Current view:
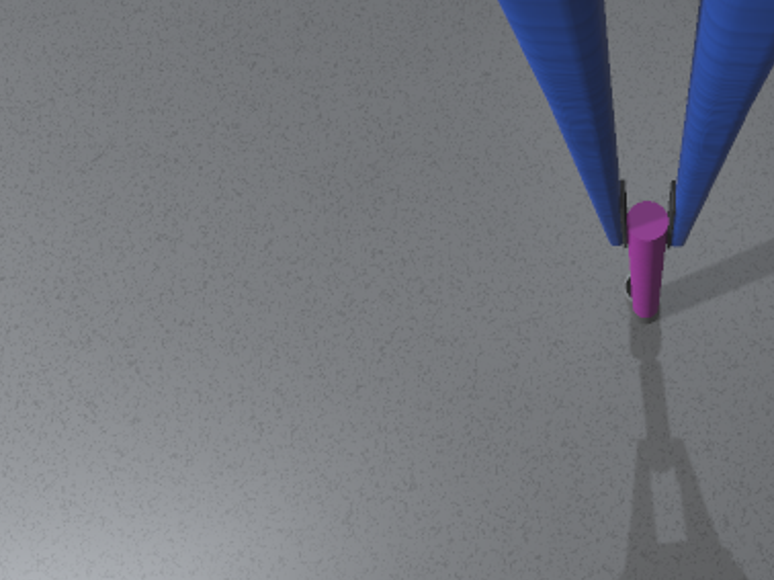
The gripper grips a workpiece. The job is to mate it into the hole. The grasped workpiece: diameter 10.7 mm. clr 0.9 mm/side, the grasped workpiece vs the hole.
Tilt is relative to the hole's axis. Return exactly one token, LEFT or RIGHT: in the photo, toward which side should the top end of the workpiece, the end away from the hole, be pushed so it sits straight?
LEFT
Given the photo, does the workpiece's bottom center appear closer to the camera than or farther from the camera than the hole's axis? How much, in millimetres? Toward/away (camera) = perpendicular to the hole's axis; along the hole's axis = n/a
Closer, 10 mm
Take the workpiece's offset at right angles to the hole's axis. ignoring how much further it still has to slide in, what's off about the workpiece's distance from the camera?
it's too close
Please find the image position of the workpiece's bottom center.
(645, 305)
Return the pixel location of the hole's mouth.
(640, 286)
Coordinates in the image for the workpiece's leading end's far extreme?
(643, 293)
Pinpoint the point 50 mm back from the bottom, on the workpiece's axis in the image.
(646, 264)
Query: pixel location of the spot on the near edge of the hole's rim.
(642, 300)
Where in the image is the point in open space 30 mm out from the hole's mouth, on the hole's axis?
(635, 261)
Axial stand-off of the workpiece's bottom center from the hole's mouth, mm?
Can't tell exactly from this far: roughly 0 to 17 mm. A closer look would help.
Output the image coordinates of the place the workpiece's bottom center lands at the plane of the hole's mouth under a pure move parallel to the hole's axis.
(646, 307)
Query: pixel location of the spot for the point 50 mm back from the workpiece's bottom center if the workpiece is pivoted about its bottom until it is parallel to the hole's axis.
(638, 263)
